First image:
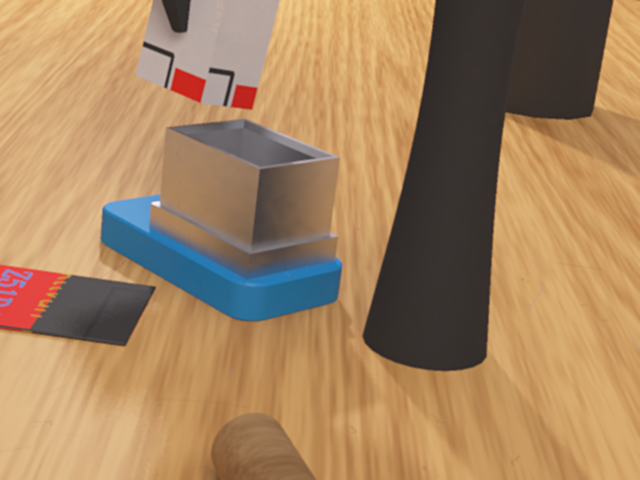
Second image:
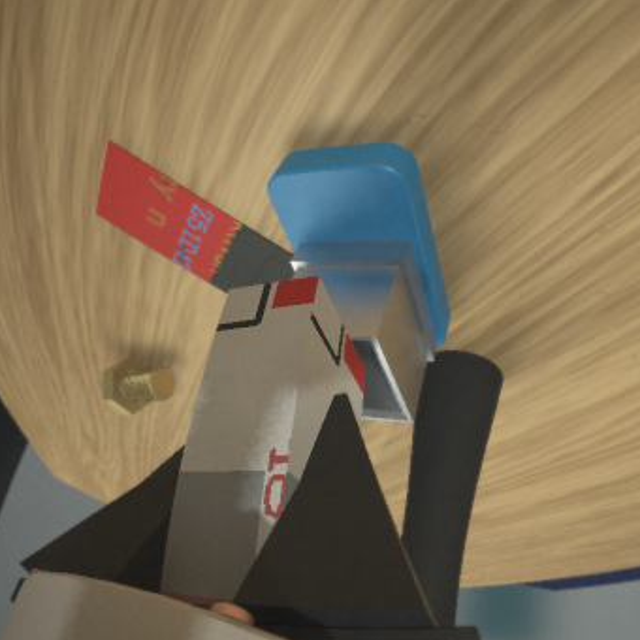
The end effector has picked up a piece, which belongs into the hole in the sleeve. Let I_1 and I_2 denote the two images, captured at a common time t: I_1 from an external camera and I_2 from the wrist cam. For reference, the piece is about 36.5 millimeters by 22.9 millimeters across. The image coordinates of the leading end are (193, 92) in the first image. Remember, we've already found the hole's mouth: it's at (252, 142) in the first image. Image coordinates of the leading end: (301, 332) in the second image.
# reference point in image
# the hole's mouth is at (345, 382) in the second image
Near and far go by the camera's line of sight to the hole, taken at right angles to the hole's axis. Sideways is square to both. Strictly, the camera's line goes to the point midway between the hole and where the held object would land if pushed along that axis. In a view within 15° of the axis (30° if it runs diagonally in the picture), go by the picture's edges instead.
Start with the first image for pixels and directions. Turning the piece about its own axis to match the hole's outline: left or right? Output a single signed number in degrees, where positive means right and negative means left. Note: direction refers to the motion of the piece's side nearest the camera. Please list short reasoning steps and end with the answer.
Across its leading end, its midline runs from (167, 89) to (218, 96)
Matched to the hole, that would run from (167, 89) to (218, 96)
So it's rolled about 0°
So: 0
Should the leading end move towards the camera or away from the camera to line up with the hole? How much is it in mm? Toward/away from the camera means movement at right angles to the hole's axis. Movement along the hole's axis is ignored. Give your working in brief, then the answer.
The first image: leading end at (193, 92), hole at (252, 142)
The second image: leading end at (301, 332), hole at (345, 382)
Let g be the gap along the axis, d the offset away from the first image's camera, and s the offset to the right in the first image
s ≈ -21.0 mm
In the first image it looks 14.5 mm out along the axis: 0.96 g + 0.27 d + 0.01 s = 14.5
In the second image it looks -8.3 mm out along the axis: 0.88 g - 0.46 d + 0.11 s = -8.3
Solving: g = 7.6 mm, d = 27.5 mm
So: 27.5 mm towards
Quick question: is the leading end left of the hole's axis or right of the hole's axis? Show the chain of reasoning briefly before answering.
Leading end at (193, 92), hole at (252, 142)
Gap along the axis ≈ 7.5 mm
Pushed straight in, it lands at (191, 113)
Its miss has a component of 63.1 px left
Scale that way ≈ 3.01 px/mm
Offset = 63.1 / 3.01 = 21.0 mm
So: Left
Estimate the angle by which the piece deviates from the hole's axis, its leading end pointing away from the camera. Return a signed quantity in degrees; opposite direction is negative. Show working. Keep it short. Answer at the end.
Leading end at (193, 92)
30 mm back along its center line: (214, 6)
If it were straight, that would be at (201, 5)
The difference has a component of 1.7 px away from the camera
At about 0.53 px/mm, that's 1.7 / 0.53 = 3.2 mm
Its rear end leans asin(3.2 / 30) = 6° that way, so its leading end points towards the camera
So: -6
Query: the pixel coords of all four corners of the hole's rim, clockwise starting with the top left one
(181, 129), (244, 122), (324, 155), (261, 164)
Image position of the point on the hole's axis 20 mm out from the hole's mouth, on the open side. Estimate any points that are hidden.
(258, 81)
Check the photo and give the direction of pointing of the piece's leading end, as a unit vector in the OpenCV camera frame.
[-0.25, 0.94, 0.22]
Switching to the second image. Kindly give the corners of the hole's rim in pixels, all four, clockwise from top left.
(282, 341), (367, 345), (401, 417), (328, 410)
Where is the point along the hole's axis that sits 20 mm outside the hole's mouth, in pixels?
(327, 440)
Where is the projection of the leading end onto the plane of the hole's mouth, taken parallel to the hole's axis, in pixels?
(310, 309)
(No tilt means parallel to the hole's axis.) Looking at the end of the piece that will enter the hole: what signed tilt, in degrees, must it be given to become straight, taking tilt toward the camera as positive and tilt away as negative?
5°
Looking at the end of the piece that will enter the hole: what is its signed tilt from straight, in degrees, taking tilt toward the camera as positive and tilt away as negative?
-5°
